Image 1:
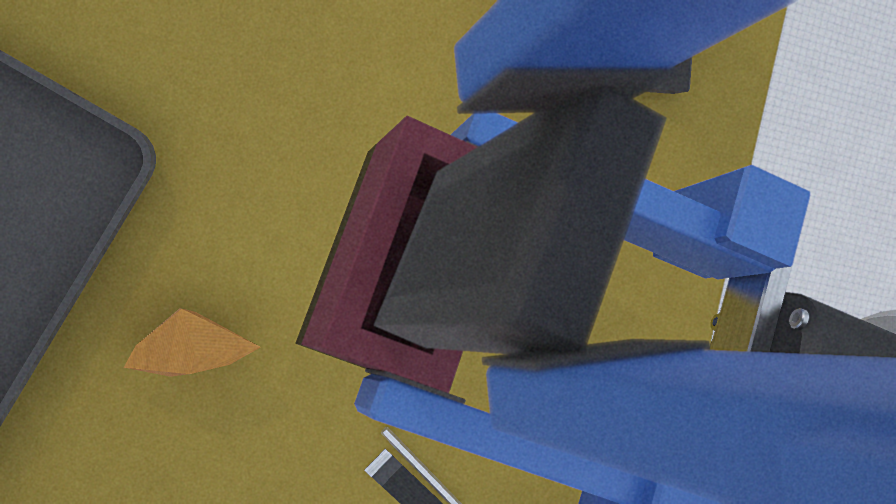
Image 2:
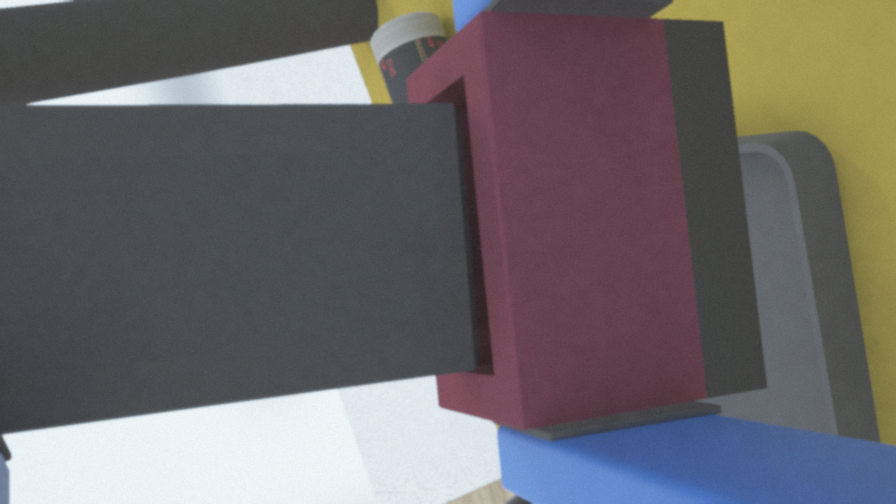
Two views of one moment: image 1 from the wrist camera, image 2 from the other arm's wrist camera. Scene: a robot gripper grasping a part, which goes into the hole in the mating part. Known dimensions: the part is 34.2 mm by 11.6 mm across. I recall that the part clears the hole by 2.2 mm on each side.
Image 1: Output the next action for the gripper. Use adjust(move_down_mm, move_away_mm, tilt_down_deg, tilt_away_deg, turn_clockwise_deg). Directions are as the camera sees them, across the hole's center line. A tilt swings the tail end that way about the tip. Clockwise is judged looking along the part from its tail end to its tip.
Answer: adjust(-1.3, 0.1, 0, 0, -3)

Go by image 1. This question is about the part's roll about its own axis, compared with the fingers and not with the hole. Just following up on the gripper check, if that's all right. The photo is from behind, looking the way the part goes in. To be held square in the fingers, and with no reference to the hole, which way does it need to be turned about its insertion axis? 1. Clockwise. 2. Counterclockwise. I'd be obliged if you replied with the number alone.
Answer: 2

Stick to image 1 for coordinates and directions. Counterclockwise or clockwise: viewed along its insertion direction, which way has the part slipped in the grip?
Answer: It has slipped clockwise in the grip.

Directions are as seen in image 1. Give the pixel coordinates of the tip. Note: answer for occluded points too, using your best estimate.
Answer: (429, 259)

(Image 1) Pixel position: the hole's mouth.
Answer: (428, 252)

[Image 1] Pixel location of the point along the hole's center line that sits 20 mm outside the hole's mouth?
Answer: (460, 243)

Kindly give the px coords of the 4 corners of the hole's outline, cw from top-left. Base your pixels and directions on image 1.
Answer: (424, 152), (491, 182), (432, 355), (360, 328)

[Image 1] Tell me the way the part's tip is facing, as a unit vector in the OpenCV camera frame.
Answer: [-0.31, 0.09, 0.95]

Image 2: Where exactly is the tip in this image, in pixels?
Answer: (457, 238)

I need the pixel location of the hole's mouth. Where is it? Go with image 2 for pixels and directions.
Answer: (455, 230)

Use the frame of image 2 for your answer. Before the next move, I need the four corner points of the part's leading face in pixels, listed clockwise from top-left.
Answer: (436, 128), (460, 116), (479, 357), (454, 352)

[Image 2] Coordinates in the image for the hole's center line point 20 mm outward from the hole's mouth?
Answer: (309, 240)

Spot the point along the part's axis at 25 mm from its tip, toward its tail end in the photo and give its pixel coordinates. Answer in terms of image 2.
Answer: (270, 251)

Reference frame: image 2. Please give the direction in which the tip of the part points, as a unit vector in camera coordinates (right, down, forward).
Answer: [0.93, -0.07, 0.37]

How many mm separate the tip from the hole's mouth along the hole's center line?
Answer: 0 mm

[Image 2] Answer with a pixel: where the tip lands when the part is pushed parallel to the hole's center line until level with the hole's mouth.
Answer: (458, 238)

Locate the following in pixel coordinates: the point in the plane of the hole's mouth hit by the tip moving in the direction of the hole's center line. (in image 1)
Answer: (429, 259)
